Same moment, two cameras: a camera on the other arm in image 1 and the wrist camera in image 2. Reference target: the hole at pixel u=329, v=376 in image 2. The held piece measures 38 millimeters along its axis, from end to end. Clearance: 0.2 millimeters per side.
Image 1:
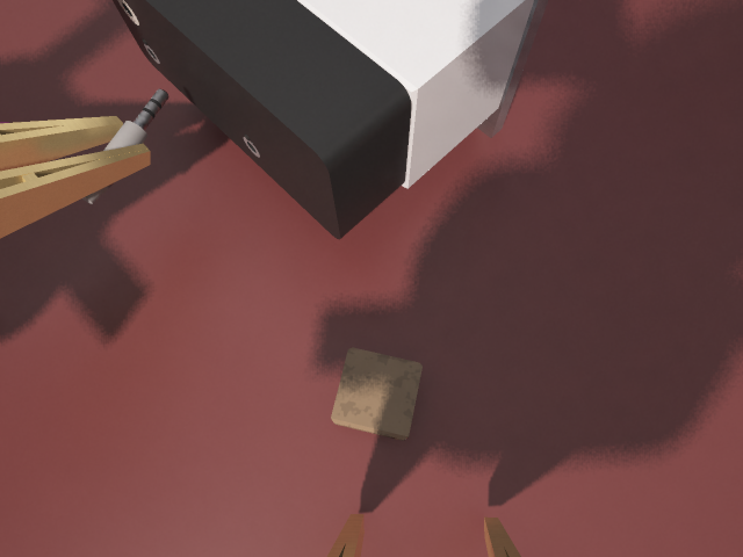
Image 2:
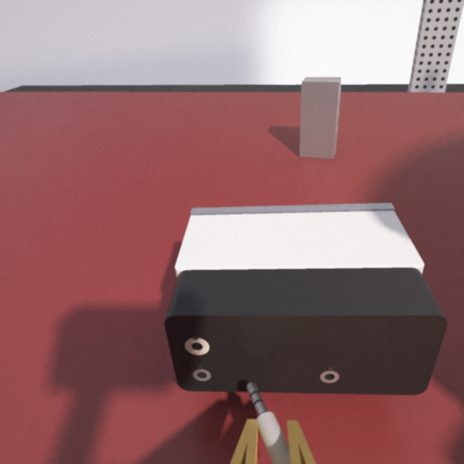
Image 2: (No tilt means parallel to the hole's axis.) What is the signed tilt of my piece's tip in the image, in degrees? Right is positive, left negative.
-21.8°
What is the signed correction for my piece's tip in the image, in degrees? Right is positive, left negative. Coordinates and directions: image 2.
21.8°
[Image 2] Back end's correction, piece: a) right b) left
b
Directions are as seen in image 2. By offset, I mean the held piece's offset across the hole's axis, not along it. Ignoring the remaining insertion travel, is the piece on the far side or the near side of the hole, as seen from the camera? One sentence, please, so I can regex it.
It is on the near side.
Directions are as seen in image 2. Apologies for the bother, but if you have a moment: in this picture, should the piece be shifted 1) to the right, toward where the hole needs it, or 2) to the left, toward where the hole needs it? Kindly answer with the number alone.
1
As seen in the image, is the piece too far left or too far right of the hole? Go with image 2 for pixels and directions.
Too far left
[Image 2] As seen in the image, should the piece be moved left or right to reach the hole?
Right
